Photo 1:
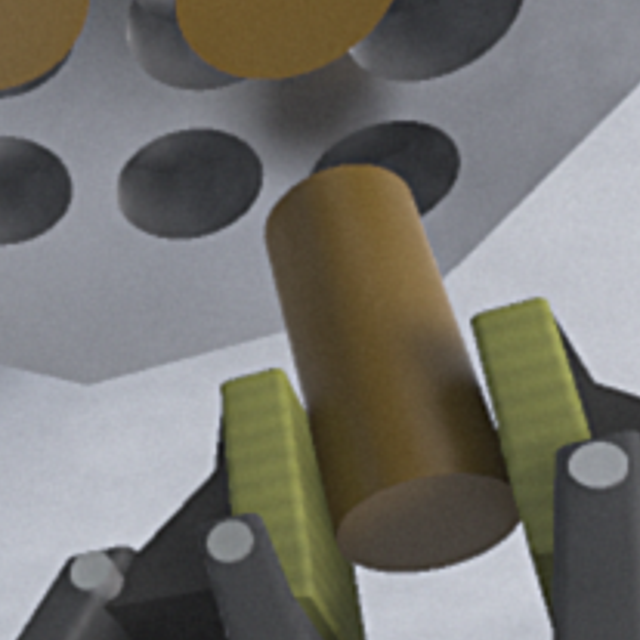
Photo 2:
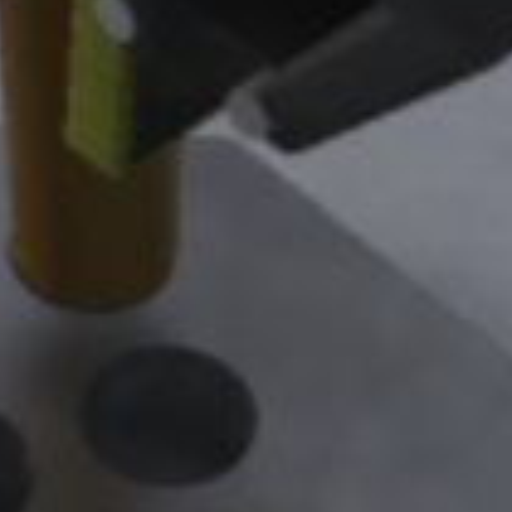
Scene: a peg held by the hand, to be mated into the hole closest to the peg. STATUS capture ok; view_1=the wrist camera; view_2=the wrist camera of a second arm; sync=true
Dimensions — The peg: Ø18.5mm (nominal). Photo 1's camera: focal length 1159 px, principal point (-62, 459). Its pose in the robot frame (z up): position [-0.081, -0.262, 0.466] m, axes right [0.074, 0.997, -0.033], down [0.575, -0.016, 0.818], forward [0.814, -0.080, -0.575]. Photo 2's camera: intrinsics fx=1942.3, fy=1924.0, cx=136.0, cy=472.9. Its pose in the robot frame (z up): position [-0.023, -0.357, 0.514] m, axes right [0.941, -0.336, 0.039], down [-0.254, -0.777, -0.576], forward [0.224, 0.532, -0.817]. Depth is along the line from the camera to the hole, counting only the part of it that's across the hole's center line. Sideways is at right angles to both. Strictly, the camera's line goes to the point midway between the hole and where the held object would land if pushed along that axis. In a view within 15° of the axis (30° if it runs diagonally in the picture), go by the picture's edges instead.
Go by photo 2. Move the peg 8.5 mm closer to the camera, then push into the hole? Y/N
No. That move goes the wrong way. Tilt the peg's rear end 2.6° right, pivoting on its tip. Move the peg 8.5 mm farther from the camera. Then slide it straight in.
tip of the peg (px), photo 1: (337, 222)
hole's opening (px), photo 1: (381, 180)
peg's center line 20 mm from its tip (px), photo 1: (371, 336)
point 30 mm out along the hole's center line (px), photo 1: (428, 349)
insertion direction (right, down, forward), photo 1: [0.03, -0.82, 0.57]
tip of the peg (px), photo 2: (96, 242)
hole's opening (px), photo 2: (92, 249)
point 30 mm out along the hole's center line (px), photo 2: (98, 58)
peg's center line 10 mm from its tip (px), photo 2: (94, 178)
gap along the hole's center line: 10.6 mm
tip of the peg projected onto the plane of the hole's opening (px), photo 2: (94, 304)
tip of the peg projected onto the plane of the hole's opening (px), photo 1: (324, 167)
